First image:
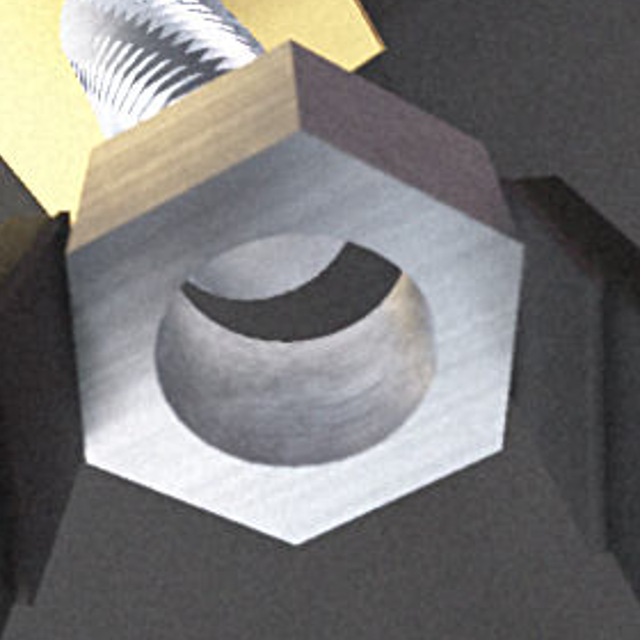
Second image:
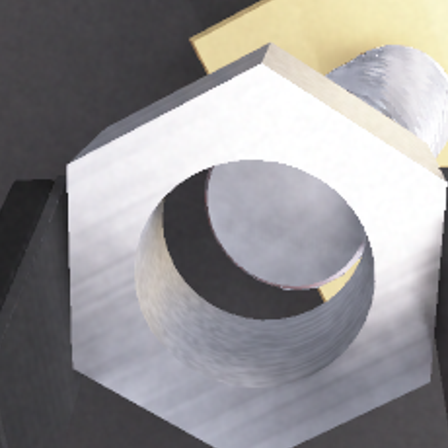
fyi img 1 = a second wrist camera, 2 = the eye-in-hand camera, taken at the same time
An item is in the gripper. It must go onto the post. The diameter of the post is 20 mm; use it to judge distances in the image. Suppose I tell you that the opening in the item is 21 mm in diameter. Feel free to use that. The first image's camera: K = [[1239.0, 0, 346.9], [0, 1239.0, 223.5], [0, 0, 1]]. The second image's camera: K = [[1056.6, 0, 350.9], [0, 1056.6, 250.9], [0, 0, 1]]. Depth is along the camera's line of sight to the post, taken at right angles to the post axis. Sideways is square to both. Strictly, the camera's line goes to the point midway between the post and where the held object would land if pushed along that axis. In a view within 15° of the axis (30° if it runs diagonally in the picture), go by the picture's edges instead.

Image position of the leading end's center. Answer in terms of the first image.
[288, 241]
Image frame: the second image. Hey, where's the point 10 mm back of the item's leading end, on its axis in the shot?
[259, 253]
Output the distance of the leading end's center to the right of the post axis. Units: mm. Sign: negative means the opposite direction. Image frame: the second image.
0
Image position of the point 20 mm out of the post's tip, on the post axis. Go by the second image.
[218, 269]
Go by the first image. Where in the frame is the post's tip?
[265, 209]
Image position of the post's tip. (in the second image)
[285, 207]
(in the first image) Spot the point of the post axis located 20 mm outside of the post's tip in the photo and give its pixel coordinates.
[341, 318]
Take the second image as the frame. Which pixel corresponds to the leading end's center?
[265, 224]
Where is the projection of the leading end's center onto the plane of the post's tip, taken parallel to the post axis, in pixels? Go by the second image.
[284, 206]
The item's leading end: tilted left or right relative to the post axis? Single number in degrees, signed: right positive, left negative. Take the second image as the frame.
-16
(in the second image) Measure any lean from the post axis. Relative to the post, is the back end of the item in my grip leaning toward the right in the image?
Yes
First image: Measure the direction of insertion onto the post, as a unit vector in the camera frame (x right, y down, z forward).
[-0.35, -0.43, 0.84]
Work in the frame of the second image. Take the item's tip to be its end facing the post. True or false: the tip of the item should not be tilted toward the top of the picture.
False
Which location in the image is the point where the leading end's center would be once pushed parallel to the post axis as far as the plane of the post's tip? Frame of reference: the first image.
[266, 209]
